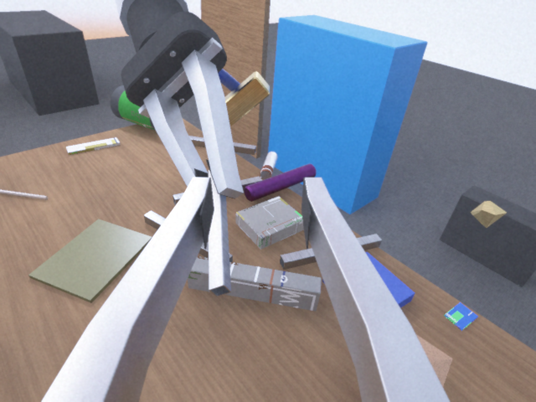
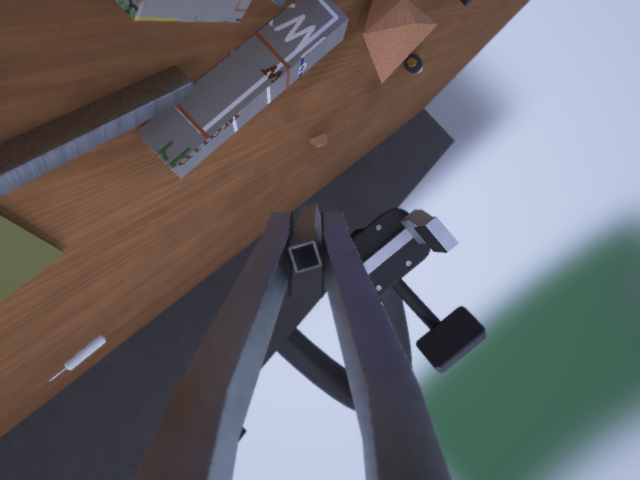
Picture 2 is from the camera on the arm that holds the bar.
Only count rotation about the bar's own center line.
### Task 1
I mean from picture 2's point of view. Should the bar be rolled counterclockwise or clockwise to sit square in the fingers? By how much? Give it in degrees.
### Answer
Clockwise, 17°
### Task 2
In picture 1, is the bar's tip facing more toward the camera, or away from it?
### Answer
Toward
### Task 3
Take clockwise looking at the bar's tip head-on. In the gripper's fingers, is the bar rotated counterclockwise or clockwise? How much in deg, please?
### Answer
Clockwise, 17°
